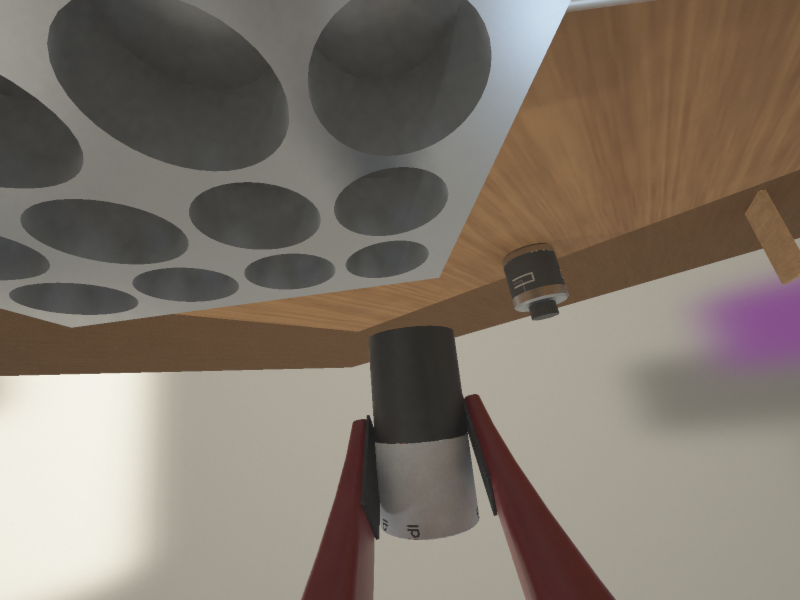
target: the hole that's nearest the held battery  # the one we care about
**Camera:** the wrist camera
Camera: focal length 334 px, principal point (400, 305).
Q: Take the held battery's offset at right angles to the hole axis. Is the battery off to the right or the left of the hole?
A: It's off to the right.

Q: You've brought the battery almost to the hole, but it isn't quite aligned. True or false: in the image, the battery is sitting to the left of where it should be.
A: False

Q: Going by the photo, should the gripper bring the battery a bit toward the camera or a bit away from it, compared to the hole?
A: A bit away from the camera, 2.3 mm.

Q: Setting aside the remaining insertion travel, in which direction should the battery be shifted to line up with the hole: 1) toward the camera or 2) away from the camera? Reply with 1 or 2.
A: 2

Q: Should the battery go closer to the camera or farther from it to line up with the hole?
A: Farther

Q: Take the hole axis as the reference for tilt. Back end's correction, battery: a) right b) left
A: a
